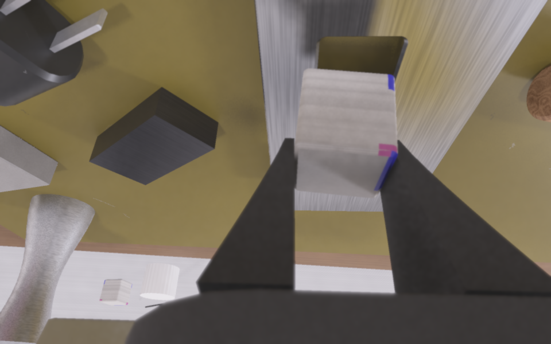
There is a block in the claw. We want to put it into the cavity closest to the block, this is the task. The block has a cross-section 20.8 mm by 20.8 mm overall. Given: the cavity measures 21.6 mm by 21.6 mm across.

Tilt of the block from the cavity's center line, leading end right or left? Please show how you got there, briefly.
Leading end at (343, 98)
20 mm back along its center line: (340, 166)
If it were straight, that would be at (348, 167)
The difference has a component of 8.0 px left
At about 4.5 px/mm, that's 8.0 / 4.5 = 1.8 mm
Its tail end leans asin(1.8 / 20) = 5° that way, so its leading end points right
Answer: right

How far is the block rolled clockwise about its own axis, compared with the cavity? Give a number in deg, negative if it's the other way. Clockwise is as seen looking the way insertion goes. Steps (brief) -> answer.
Across its leading end, its midline runs from (305, 95) to (381, 102)
Matched to the cavity, that would run from (305, 96) to (381, 101)
So it's rolled about 1° clockwise
Answer: 1

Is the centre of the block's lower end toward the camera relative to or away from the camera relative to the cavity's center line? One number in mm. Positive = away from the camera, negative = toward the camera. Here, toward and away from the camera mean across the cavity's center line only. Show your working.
Leading end at (343, 98), cavity at (356, 70)
Gap along the axis ≈ 13.0 mm
Pushed straight in, it lands at (340, 62)
Its miss has a component of 10.5 px toward the camera
Scale that way ≈ 2.69 px/mm
Offset = 10.5 / 2.69 = 3.9 mm
Answer: -3.9

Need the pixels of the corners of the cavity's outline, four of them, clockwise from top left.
(320, 38), (406, 38), (387, 96), (315, 96)

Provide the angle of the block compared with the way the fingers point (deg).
18 deg

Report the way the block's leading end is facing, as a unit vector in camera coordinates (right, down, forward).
[0.12, -0.86, 0.49]
